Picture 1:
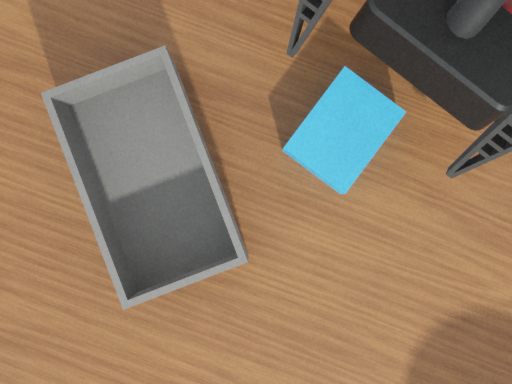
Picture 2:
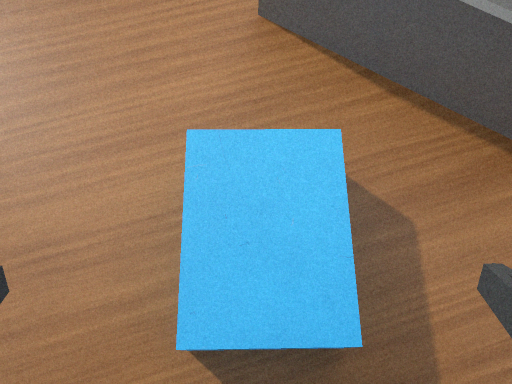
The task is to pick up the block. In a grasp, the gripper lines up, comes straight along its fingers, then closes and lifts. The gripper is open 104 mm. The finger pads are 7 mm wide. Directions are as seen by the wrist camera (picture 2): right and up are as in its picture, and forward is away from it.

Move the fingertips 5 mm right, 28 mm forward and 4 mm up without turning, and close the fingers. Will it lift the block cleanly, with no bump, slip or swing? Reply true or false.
true

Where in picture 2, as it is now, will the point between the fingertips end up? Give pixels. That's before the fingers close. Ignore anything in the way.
(266, 244)

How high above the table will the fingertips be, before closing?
8 mm

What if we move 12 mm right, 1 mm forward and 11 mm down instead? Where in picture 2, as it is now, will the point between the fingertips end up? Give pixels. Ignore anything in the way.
(300, 326)

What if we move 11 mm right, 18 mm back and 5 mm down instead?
(303, 328)
